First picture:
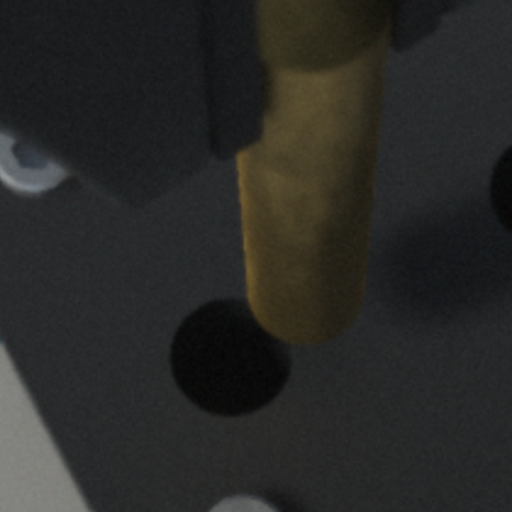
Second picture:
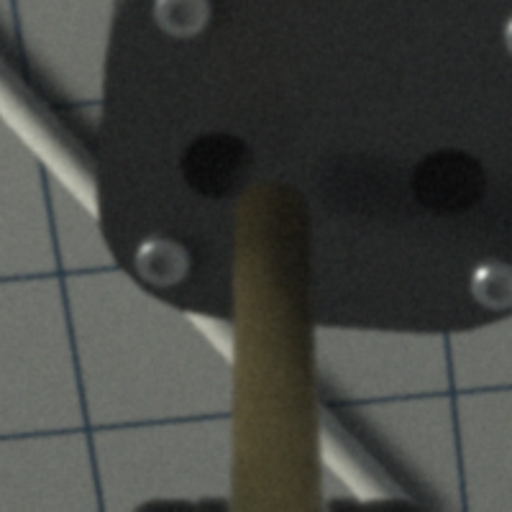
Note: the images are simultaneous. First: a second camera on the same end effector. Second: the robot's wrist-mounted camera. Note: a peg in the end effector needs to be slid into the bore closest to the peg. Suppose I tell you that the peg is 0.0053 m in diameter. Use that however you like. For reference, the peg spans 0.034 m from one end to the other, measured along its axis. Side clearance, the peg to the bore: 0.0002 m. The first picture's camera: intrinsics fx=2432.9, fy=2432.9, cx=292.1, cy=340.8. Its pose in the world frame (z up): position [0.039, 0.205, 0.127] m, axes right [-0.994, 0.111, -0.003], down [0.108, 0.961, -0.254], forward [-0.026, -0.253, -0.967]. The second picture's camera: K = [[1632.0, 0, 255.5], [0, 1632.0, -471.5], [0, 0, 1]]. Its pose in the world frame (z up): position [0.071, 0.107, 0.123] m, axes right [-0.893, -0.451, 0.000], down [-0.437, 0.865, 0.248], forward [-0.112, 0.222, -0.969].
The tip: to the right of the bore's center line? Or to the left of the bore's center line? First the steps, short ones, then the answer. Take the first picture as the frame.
Tip at [306, 288], bore at [231, 356]
Gap along the axis ≈ 5.0 mm
Pushed straight in, it lands at [305, 317]
Its miss has a component of 74.7 px to the right
Scale that way ≈ 21.27 px/mm
Offset = 74.7 / 21.27 = 3.5 mm
=> Right
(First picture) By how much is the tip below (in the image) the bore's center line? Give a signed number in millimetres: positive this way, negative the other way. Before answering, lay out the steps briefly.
Tip at [306, 288], bore at [231, 356]
Gap along the axis ≈ 5.0 mm
Pushed straight in, it lands at [305, 317]
Its miss has a component of 39.2 px toward the top of the picture
Scale that way ≈ 20.56 px/mm
Offset = 39.2 / 20.56 = 1.9 mm
=> -1.9
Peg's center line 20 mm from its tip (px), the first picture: [307, 140]
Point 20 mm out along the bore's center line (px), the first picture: [217, 229]
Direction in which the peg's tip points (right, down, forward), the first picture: [0.00, 0.25, 0.97]
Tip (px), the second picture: [272, 213]
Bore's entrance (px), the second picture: [218, 165]
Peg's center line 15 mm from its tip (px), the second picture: [274, 369]
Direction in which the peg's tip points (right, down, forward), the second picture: [0.00, -0.25, 0.97]
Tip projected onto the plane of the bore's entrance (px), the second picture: [271, 169]
